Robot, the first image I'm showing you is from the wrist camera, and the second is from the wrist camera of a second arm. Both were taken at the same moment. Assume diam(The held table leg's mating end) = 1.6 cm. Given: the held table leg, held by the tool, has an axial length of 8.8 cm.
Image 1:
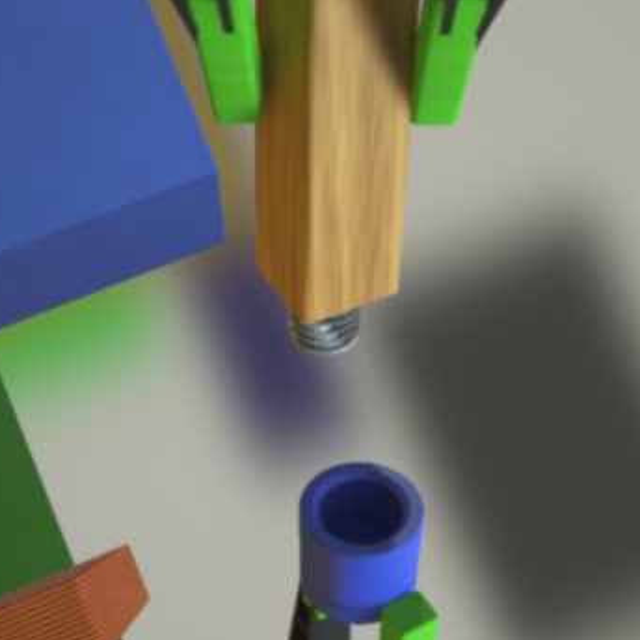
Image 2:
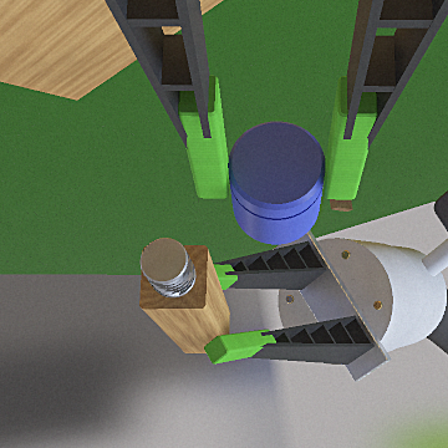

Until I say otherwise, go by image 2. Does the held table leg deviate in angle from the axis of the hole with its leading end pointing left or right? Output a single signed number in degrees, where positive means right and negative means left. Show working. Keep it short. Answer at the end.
Leading end at (163, 259)
50 mm back along its center line: (191, 306)
If it were straight, that would be at (184, 306)
The difference has a component of 7.4 px right
At about 2.55 px/mm, that's 7.4 / 2.55 = 2.9 mm
Its back end leans asin(2.9 / 50) = 3° that way, so its leading end points left
Answer: -3
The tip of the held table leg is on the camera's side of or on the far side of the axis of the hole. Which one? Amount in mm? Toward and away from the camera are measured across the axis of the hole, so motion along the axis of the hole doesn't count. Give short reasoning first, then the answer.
Image 2: leading end at (163, 259), hole at (276, 204)
Image 1: leading end at (323, 332), hole at (361, 506)
Let g be the gap along the axis, d the offset away from image 2's camera, and s the offset to the right in image 2
s ≈ -37.2 mm
In image 2 it looks 17.4 mm out along the axis: 0.44 g - 0.88 d - 0.19 s = 17.4
In image 1 it looks 37.7 mm out along the axis: 0.65 g - 0.27 d - 0.71 s = 37.7
Solving: g = 15.8 mm, d = -3.9 mm
Answer: camera's side, 3.9 mm
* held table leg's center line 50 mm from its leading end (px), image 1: (331, 132)
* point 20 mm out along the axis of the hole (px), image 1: (364, 437)
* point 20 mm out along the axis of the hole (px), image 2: (275, 232)
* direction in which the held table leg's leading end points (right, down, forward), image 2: [-0.07, -0.21, -0.97]
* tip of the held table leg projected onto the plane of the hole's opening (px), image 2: (154, 239)
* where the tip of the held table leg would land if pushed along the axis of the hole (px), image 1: (323, 385)
